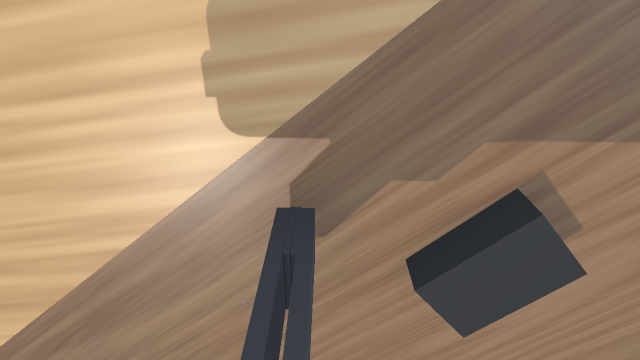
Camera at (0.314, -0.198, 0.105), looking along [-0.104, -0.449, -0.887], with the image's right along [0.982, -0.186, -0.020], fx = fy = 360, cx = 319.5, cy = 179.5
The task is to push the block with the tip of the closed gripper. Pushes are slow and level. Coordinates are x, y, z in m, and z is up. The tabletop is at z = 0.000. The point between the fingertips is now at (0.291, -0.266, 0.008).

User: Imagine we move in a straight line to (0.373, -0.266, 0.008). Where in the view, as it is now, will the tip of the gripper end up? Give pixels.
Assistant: (555, 196)

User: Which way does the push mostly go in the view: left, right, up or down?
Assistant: right

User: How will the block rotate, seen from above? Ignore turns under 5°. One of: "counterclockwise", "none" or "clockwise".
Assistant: clockwise
